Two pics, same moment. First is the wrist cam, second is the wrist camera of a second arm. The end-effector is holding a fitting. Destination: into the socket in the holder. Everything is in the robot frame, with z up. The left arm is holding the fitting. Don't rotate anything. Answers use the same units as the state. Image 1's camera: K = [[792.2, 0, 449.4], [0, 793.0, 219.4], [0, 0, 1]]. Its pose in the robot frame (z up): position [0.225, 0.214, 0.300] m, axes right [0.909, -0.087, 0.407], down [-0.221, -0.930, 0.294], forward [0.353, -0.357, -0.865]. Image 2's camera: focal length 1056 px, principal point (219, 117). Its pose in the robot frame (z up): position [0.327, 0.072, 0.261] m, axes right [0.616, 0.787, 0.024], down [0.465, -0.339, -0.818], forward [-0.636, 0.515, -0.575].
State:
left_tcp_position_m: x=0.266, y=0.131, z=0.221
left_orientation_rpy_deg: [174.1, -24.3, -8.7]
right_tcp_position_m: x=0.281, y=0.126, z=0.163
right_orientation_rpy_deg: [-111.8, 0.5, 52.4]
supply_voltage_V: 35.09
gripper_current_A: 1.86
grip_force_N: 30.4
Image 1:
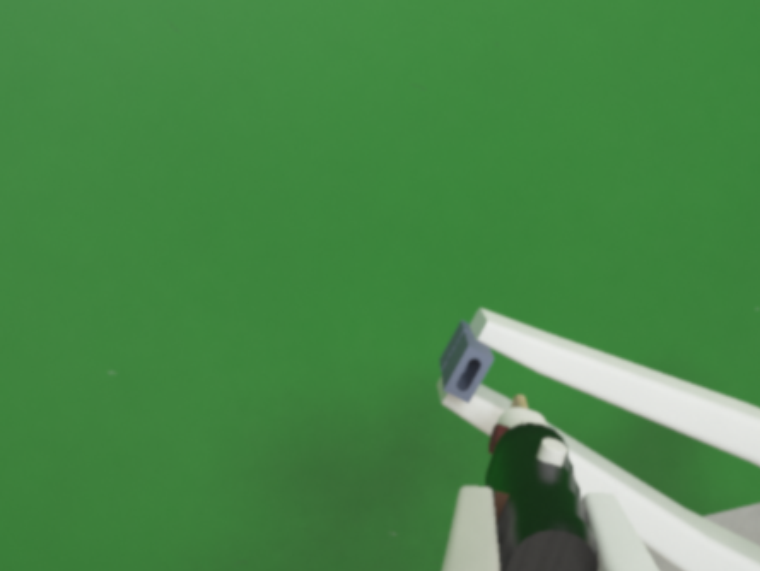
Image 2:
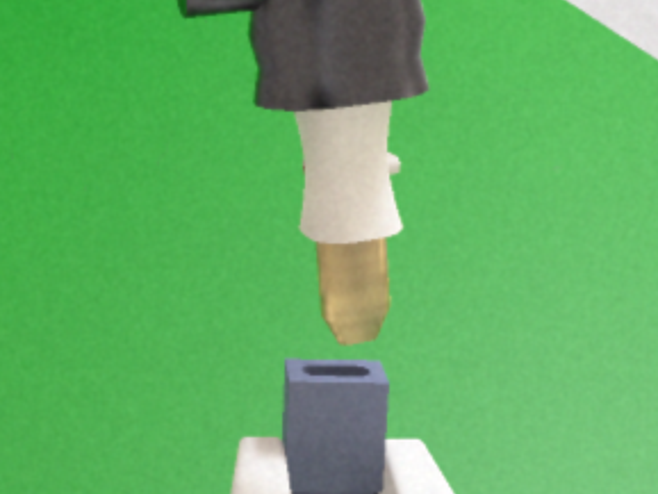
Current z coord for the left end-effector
0.221 m
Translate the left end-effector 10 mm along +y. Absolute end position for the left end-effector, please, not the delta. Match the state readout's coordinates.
x=0.266, y=0.141, z=0.221
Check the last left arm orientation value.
[174.1, -24.3, -8.7]
